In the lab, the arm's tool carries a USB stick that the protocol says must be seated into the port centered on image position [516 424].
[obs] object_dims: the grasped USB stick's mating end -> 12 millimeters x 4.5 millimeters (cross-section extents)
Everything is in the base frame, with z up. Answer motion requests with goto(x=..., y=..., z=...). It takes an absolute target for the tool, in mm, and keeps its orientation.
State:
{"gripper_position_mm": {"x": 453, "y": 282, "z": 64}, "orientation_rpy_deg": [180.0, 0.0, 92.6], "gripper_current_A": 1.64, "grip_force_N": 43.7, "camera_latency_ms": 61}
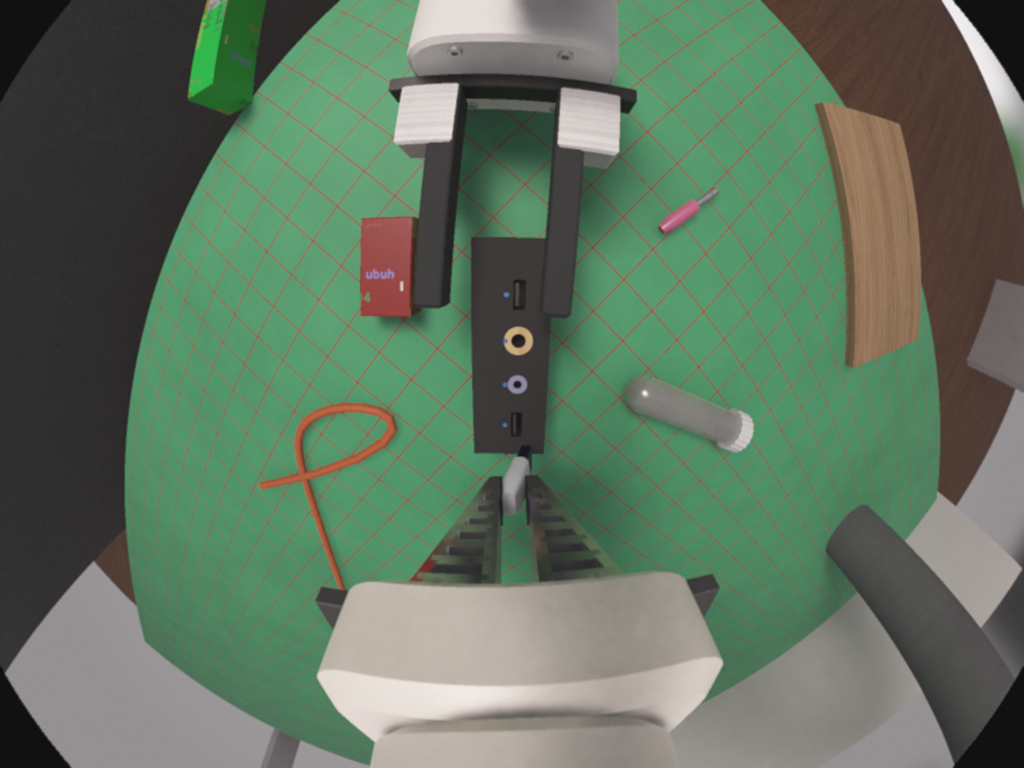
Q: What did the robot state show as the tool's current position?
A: {"x": 453, "y": 282, "z": 64}

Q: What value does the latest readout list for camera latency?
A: 61 ms

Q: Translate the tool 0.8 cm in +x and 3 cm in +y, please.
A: goto(x=461, y=312, z=64)

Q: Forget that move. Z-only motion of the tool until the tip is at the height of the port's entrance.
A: goto(x=453, y=282, z=52)
